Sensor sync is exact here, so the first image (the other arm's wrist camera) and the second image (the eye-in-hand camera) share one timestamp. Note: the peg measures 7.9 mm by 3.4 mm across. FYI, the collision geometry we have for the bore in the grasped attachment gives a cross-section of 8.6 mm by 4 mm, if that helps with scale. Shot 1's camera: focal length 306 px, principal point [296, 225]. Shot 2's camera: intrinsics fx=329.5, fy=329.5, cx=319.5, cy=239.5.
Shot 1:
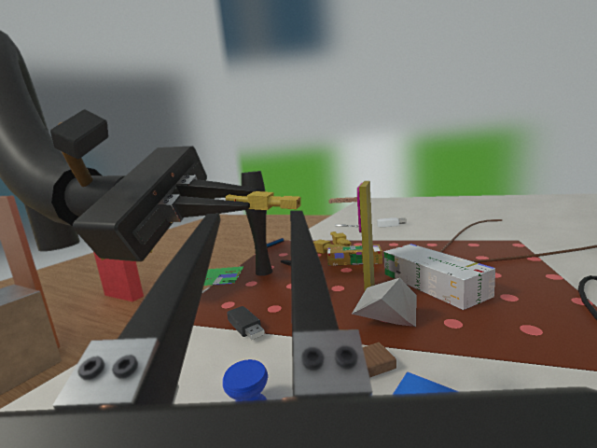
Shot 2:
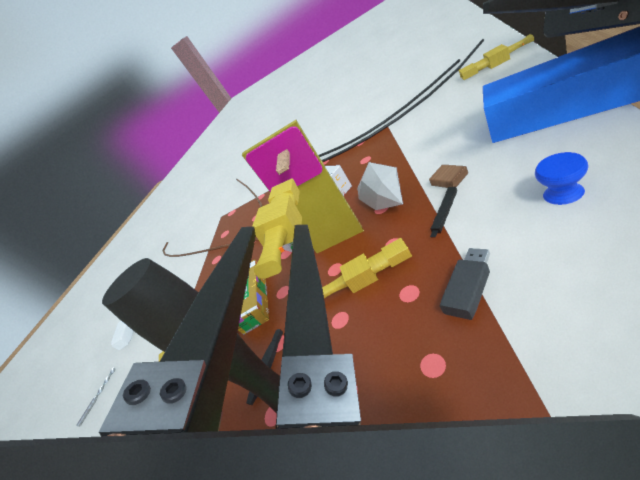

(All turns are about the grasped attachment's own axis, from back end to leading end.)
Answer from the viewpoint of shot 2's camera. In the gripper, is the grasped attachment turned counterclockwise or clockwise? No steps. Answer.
counterclockwise
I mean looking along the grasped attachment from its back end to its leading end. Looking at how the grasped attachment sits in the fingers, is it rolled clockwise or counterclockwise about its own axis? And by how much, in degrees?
23 degrees counterclockwise
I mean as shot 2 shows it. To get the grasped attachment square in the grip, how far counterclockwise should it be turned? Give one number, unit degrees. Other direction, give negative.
-23
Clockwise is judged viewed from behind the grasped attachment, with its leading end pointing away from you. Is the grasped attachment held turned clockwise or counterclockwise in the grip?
counterclockwise
